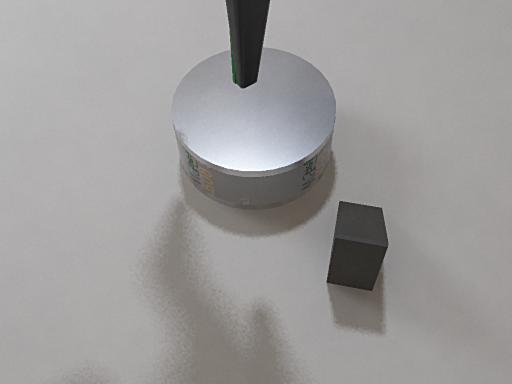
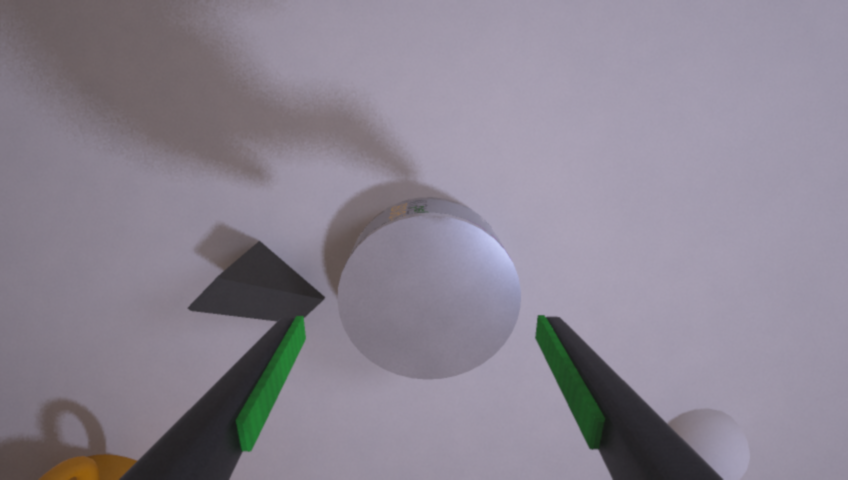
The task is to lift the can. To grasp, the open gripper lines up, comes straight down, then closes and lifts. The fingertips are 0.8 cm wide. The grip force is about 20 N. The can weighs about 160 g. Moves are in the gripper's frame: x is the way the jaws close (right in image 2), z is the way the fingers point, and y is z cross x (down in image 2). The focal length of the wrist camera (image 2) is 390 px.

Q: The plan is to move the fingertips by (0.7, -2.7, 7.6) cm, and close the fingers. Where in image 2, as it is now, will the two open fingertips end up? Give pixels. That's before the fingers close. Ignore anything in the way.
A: (364, 180) and (509, 180)

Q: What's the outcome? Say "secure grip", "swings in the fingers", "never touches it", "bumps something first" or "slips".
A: never touches it
